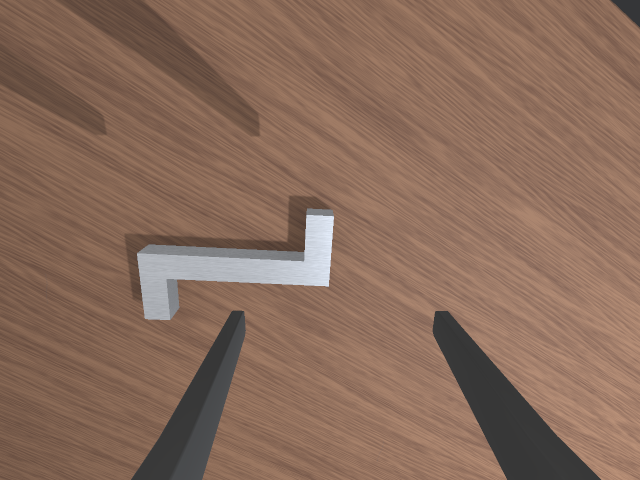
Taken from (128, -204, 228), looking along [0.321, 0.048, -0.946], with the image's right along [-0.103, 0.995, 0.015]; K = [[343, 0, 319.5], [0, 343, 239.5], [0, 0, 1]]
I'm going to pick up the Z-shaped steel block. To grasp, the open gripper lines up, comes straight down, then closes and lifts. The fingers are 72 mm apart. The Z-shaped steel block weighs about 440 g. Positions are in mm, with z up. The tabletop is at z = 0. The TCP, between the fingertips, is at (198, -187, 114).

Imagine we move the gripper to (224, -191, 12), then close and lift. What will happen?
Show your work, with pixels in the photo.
Open fingertips: (266, 271) and (371, 271)
Their height above the table: 12 mm
Way in: a finger hits the Z-shaped steel block at (264, 268).
Answer: A finger hits the Z-shaped steel block on the way in.

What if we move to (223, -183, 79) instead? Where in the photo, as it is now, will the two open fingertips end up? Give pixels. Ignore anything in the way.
(264, 326) and (407, 326)

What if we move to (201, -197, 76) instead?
(240, 281) and (388, 281)

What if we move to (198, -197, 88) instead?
(235, 288) and (394, 288)

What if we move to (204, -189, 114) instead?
(240, 333) and (426, 333)

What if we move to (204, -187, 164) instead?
(205, 454) and (494, 452)

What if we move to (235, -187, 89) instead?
(252, 359) and (401, 359)

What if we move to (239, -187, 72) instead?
(257, 344) and (392, 344)

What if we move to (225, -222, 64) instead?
(195, 307) and (330, 307)
